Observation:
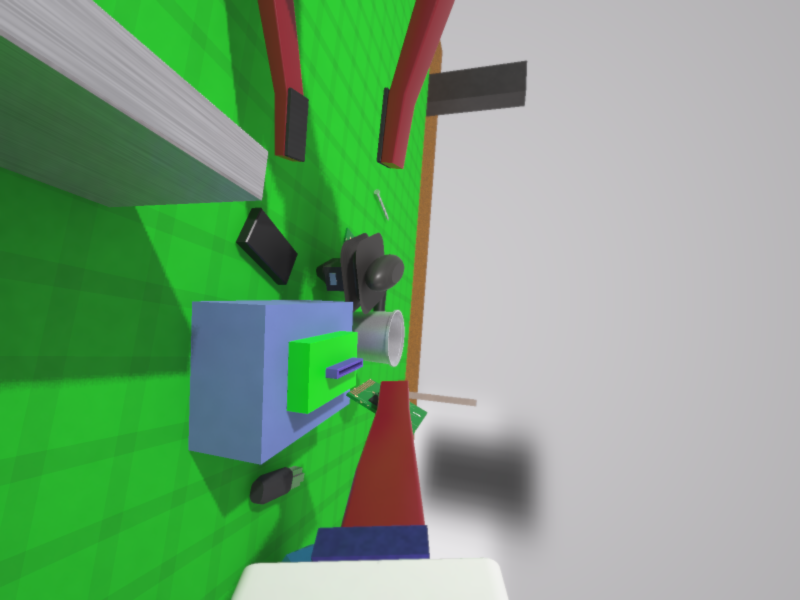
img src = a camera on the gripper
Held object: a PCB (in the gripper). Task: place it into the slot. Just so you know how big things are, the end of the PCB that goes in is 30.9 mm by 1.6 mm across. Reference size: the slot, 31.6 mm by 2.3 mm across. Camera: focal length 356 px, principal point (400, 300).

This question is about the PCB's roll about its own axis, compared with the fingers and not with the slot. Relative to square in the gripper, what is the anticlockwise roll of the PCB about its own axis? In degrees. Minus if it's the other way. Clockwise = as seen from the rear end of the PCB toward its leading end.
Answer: -16
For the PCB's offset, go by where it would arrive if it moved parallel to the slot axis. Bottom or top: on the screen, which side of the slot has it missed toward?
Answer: bottom
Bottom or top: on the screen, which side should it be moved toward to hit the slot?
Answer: top
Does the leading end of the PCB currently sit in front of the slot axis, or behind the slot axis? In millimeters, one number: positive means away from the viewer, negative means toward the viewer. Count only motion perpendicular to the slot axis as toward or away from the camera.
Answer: -12.4
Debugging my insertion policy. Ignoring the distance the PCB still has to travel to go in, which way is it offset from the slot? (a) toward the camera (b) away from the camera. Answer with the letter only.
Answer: a
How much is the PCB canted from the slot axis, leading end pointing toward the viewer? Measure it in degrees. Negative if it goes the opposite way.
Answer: 6
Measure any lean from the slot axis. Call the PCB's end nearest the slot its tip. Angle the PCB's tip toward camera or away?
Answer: away
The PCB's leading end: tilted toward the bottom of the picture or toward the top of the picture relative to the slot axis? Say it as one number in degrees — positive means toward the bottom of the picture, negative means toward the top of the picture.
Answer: -23
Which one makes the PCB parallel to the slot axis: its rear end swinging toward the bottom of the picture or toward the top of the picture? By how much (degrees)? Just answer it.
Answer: Up, 23°
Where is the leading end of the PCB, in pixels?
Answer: (359, 386)
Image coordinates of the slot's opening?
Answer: (351, 367)
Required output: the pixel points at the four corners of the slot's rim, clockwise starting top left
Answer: (339, 371), (362, 361), (362, 364), (339, 375)
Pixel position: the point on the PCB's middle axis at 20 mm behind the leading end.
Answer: (392, 406)
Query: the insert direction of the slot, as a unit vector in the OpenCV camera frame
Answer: [-0.96, -0.04, 0.28]
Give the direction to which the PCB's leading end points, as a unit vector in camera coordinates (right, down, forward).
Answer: [-0.86, -0.44, 0.25]
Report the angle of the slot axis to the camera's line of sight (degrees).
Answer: 67°
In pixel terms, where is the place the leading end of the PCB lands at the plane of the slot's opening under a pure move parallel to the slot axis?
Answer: (340, 384)
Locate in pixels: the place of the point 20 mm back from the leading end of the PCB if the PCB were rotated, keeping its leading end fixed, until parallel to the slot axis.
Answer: (396, 390)
